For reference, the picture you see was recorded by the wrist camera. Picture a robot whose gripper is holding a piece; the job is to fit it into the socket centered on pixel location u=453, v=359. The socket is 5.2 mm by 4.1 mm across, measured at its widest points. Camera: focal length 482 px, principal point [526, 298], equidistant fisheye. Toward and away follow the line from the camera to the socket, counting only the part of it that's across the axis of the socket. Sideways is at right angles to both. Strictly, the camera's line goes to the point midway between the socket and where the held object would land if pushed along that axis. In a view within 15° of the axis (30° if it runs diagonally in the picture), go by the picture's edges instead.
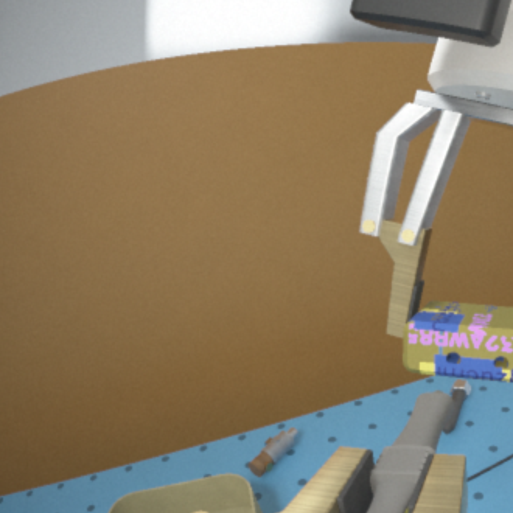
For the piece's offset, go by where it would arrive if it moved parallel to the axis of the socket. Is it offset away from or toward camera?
Away
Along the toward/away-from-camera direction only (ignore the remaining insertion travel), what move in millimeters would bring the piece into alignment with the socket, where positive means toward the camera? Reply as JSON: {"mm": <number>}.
{"mm": 7}
